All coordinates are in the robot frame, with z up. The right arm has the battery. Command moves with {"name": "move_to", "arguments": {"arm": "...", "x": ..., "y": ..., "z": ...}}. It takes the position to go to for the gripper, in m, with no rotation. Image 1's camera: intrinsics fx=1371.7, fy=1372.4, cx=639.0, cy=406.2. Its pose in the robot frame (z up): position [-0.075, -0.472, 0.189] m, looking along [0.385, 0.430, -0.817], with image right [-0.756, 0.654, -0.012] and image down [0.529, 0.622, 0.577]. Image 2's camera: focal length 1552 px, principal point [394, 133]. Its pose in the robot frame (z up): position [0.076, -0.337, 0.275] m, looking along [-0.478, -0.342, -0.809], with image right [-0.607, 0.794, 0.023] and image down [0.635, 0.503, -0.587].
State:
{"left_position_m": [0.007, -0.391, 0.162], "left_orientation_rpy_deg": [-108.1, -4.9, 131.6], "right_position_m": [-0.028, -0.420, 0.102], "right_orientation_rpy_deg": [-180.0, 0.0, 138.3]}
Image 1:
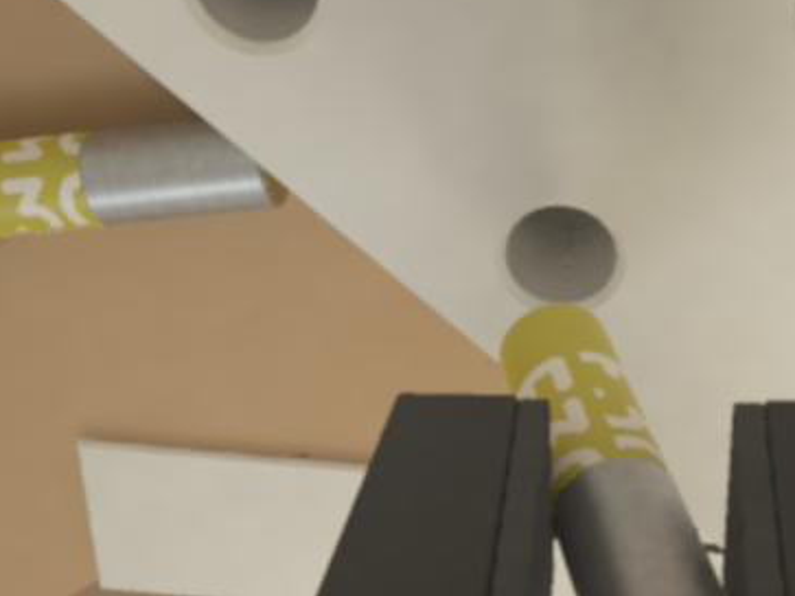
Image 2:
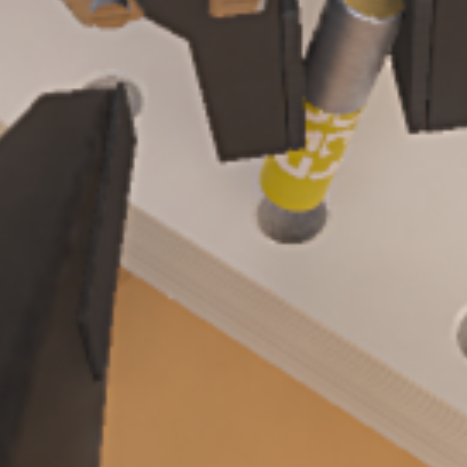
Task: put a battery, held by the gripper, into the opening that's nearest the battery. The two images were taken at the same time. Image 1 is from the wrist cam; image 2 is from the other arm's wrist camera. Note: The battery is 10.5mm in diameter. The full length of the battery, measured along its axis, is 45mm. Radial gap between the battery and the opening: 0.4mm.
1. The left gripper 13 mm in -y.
{"name": "move_to", "arguments": {"arm": "left", "x": 0.007, "y": -0.404, "z": 0.162}}
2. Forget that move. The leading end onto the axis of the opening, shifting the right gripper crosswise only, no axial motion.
{"name": "move_to", "arguments": {"arm": "right", "x": -0.030, "y": -0.422, "z": 0.102}}
